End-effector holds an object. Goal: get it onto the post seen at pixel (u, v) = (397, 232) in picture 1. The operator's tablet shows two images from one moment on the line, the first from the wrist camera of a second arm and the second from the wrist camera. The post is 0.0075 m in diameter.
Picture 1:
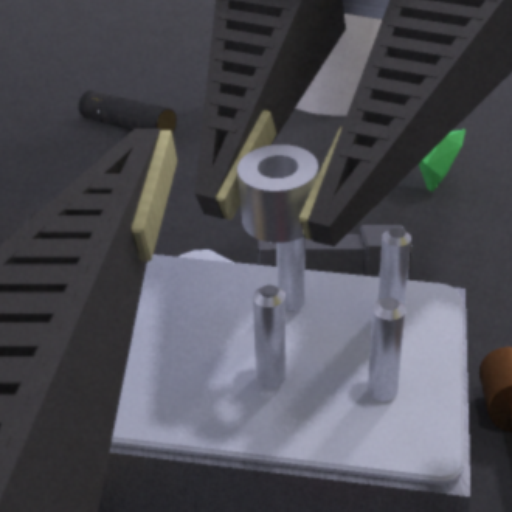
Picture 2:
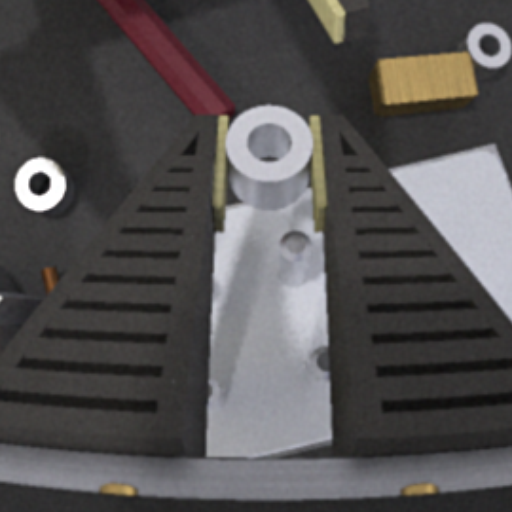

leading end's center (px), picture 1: (280, 218)
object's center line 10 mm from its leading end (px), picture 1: (278, 178)
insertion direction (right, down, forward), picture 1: [-0.04, 0.87, 0.49]
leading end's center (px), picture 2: (269, 174)
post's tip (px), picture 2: (202, 390)
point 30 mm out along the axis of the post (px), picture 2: (185, 378)
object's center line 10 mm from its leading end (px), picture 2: (269, 150)
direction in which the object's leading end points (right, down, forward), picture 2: [0.00, 0.51, 0.86]
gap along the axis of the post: 2.58 cm
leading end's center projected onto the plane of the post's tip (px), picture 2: (269, 217)
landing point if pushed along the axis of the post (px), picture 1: (281, 316)
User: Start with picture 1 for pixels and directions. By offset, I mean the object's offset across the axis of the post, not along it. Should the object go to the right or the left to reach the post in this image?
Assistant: The right
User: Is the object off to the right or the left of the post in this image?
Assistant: The left
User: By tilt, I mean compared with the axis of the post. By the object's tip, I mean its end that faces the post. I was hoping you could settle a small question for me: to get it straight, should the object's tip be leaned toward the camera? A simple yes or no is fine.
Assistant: Yes
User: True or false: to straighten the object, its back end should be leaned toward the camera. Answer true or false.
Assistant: false
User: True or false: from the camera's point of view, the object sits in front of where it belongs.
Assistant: True
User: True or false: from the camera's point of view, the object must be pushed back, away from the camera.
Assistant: True
